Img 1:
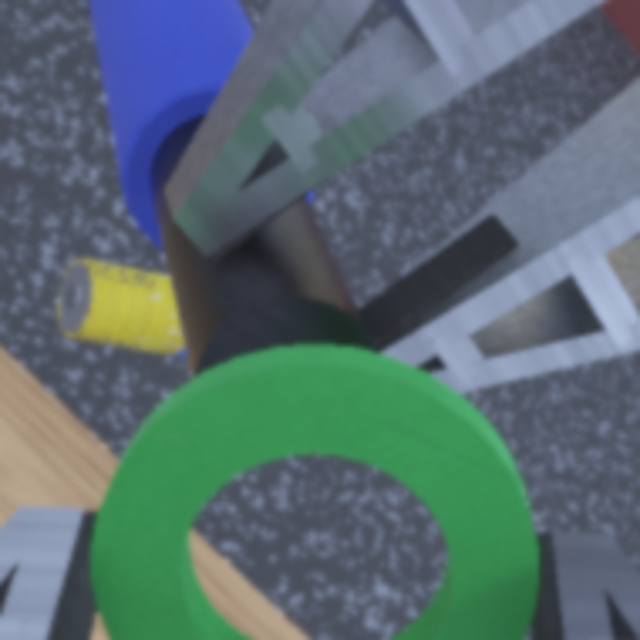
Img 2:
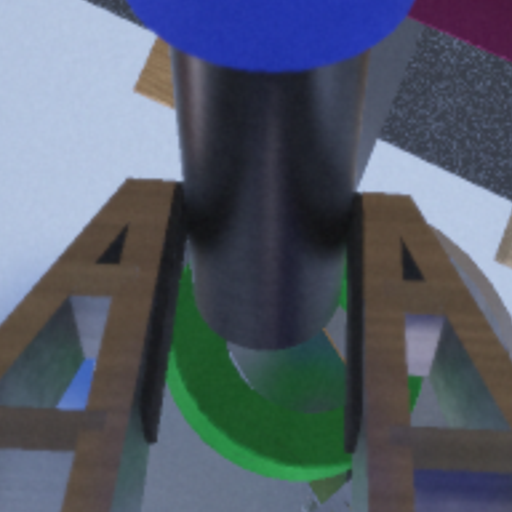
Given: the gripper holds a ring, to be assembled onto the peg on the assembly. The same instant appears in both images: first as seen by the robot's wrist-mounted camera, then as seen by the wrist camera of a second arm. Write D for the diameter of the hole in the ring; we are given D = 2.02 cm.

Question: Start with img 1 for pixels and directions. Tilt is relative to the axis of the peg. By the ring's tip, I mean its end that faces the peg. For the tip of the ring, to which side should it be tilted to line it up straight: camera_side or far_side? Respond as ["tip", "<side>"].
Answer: ["tip", "camera_side"]
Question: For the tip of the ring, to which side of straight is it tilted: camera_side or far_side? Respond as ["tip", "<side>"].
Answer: ["tip", "far_side"]
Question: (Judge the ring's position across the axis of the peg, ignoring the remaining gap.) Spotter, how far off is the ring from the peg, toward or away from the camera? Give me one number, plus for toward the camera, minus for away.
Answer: -5.1 mm
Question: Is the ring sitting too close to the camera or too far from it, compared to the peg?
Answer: Too far
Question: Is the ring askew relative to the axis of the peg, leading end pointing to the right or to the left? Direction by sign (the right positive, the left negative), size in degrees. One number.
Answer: 10
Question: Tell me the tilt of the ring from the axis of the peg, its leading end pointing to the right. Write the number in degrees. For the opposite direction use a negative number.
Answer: 10
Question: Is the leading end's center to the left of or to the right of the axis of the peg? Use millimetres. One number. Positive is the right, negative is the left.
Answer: -1.7
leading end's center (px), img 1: (320, 546)
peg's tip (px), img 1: (288, 379)
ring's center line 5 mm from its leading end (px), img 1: (317, 576)
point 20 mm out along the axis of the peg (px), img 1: (335, 519)
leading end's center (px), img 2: (303, 332)
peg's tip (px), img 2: (267, 284)
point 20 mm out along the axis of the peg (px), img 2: (267, 370)
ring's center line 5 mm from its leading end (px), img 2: (290, 348)
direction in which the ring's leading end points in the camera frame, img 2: [0.36, -0.52, -0.77]
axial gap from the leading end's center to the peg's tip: 16.4 mm
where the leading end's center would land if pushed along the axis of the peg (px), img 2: (308, 260)
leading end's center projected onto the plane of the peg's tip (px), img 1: (284, 432)
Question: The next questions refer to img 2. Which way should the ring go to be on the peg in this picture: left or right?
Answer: left
